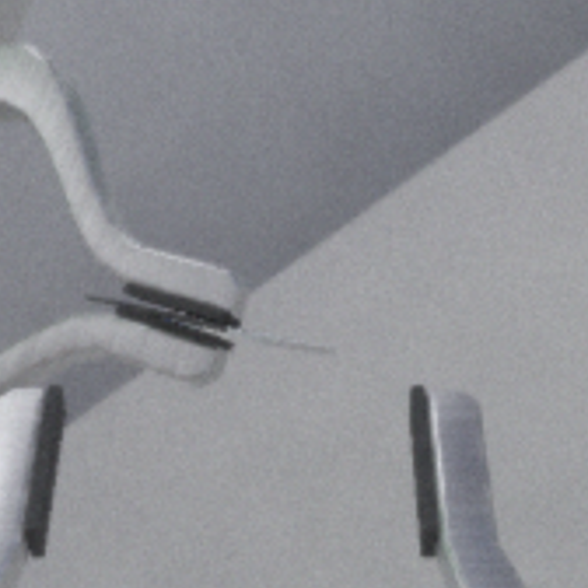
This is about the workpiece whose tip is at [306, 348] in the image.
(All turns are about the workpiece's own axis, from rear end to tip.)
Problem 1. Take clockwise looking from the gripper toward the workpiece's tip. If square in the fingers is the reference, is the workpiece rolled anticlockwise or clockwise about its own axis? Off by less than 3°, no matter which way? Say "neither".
clockwise
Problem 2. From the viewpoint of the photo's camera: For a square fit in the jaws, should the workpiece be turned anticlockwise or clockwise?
clockwise
